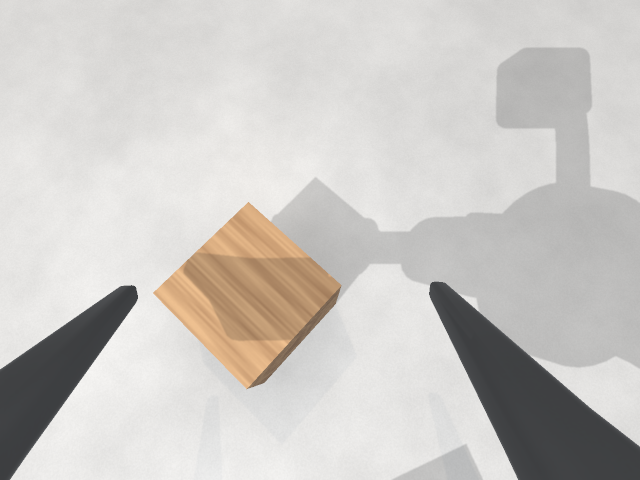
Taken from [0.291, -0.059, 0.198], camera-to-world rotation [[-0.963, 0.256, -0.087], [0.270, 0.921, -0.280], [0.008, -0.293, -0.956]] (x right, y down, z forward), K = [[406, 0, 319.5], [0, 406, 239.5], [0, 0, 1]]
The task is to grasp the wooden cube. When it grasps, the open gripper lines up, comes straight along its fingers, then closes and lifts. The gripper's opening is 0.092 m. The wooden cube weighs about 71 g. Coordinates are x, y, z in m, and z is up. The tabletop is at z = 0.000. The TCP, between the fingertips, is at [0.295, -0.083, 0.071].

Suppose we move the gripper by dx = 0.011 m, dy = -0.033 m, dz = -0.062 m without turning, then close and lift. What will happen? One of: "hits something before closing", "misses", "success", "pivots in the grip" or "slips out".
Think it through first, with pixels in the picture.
Open fingertips: [158, 255] and [349, 253]
Their height above the table: 0.009 m
Way in: clear.
The fingers overlap it by 0.055 m from their tips.
Width at the pads: 0.068 m
Once gripped, the pads press on it head-on.
Weight: about 71 g
Center of mass: [256, 299]
The pads can hold that.
Answer: success

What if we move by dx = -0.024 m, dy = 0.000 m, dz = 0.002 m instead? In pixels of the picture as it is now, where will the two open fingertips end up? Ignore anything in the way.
[210, 271] and [500, 268]

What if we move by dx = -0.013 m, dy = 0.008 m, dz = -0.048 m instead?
[217, 321] and [433, 319]

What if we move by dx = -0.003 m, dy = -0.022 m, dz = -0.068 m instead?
[196, 270] and [383, 268]
